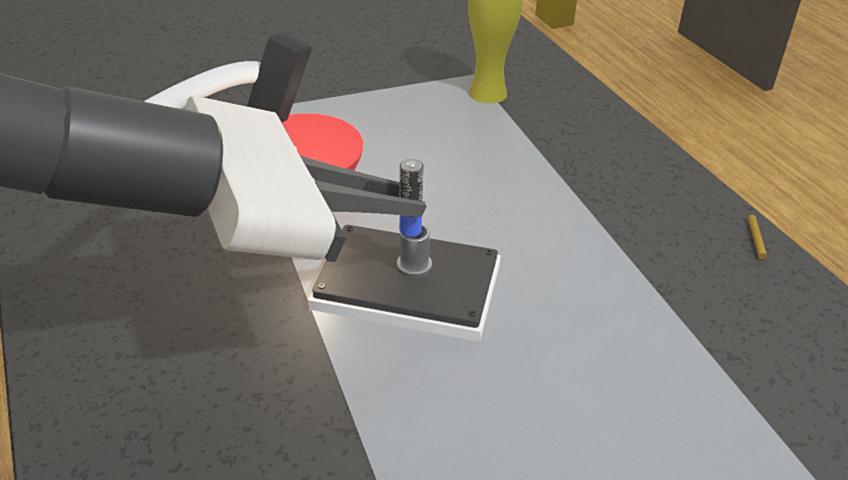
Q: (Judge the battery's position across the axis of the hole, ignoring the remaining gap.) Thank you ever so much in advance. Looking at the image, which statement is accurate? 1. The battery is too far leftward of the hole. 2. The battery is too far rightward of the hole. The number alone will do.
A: 1

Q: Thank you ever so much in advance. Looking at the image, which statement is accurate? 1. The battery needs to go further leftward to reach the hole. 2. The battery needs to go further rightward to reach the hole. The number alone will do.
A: 2

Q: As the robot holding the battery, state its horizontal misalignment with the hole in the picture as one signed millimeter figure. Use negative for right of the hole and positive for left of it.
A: +3 mm
